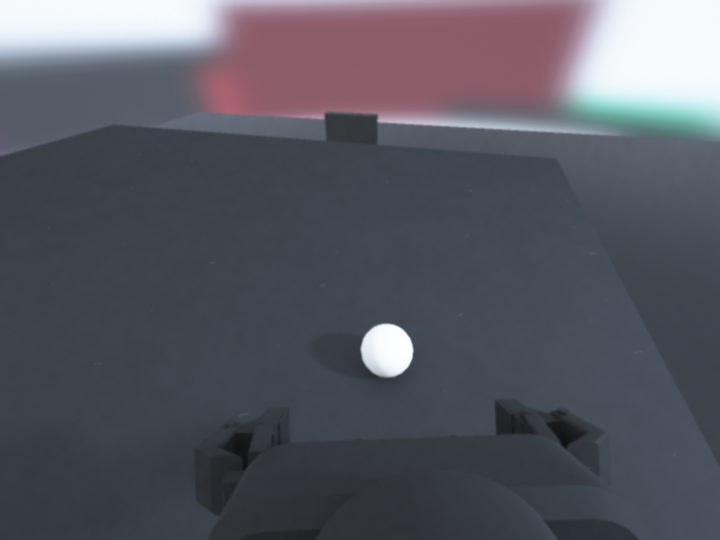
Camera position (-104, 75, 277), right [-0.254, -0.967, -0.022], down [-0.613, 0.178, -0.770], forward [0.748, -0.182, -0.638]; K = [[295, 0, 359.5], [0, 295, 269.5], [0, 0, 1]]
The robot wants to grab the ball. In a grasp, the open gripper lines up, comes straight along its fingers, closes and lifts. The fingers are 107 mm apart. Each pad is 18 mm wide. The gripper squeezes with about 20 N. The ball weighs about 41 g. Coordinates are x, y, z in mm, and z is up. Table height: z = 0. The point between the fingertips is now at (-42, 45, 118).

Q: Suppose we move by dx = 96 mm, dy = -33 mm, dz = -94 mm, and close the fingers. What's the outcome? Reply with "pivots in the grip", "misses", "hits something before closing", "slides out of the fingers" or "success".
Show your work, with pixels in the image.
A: Open fingertips: (332, 359) and (440, 355)
Their height above the table: 25 mm
Way in: clear.
The fingers overlap it by 20 mm from their tips.
Width at the pads: 48 mm
Once gripped, the pads press on it about 15° from head-on.
Weight: about 41 g
Center of mass: (386, 350)
The pads can hold that.
Answer: success
